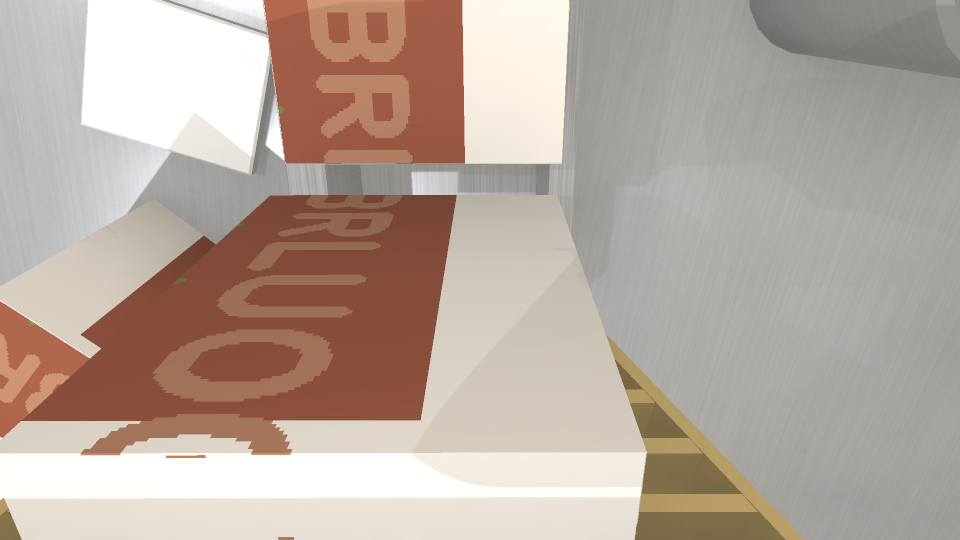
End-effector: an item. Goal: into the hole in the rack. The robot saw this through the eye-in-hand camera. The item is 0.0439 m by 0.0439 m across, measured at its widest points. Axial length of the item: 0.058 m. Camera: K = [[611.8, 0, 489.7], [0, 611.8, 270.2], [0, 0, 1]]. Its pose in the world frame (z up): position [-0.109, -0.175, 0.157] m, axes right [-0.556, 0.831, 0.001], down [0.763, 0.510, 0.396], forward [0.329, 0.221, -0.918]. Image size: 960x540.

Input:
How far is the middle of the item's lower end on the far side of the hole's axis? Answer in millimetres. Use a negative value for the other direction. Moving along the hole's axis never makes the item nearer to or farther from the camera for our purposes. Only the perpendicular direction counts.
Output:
-2.7

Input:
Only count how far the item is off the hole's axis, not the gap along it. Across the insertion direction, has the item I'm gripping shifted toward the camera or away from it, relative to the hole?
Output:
It has shifted toward the camera.

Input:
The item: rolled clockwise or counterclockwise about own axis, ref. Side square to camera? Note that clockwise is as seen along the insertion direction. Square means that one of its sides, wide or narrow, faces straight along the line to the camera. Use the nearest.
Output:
Counterclockwise

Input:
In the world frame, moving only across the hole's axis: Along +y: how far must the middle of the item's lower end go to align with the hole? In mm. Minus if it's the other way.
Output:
2.6

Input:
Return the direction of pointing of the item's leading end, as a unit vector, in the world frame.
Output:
[-0.01, -0.01, -1.00]

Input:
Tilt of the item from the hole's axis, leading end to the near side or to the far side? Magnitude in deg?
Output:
Near side, 1°

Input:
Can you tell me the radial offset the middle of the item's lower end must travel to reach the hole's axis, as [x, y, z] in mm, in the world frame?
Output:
[1.9, 2.6, 0.0]
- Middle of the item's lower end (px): (420, 321)
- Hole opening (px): (440, 268)
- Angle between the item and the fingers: 21°
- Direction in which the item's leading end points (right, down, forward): [0.00, -0.41, 0.91]
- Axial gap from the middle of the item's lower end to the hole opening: 29.8 mm
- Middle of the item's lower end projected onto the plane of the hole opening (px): (435, 254)
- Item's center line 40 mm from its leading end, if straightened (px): (382, 495)
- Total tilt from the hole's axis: 1°
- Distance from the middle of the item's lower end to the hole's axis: 3.3 mm
